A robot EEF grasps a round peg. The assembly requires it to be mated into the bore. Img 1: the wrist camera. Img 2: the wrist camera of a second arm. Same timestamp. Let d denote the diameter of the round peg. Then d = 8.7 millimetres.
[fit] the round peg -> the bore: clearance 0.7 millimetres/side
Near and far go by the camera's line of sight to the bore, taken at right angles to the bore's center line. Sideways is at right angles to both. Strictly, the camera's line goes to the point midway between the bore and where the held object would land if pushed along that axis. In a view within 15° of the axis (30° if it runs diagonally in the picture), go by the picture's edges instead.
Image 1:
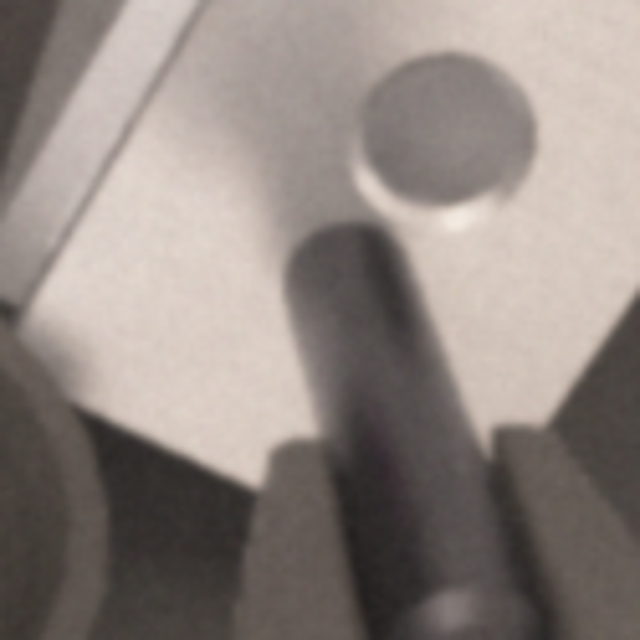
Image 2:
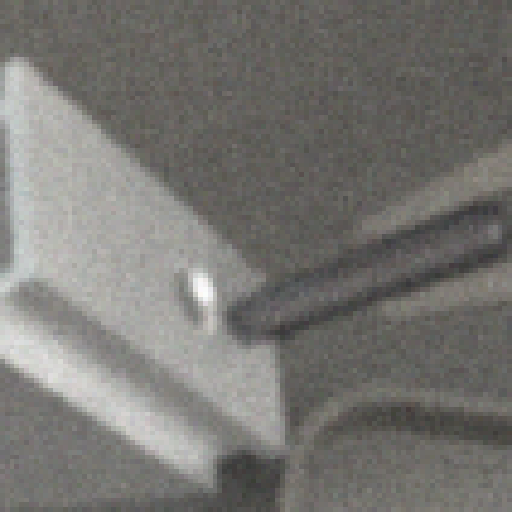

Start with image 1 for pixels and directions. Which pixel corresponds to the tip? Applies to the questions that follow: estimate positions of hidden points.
[346, 276]
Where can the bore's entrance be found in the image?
[443, 143]
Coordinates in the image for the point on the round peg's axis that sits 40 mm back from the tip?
[453, 623]
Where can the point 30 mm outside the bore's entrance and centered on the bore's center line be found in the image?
[537, 358]
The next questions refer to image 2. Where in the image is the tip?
[235, 327]
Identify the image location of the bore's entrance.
[195, 297]
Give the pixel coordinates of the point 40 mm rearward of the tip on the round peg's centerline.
[471, 236]
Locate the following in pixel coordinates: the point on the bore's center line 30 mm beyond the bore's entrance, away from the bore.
[373, 227]
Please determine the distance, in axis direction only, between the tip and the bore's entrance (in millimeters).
1 mm
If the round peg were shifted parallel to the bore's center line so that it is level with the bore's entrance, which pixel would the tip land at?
[228, 330]
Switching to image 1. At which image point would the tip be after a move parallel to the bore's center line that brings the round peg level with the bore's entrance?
[344, 269]
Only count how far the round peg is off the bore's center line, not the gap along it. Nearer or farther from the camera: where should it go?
nearer
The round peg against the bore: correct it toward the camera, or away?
toward the camera
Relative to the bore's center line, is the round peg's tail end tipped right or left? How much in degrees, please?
0°
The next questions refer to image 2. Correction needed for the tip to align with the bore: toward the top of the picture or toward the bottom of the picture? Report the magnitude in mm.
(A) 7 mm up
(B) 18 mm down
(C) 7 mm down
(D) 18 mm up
A
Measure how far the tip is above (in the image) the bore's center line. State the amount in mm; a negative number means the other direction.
-7
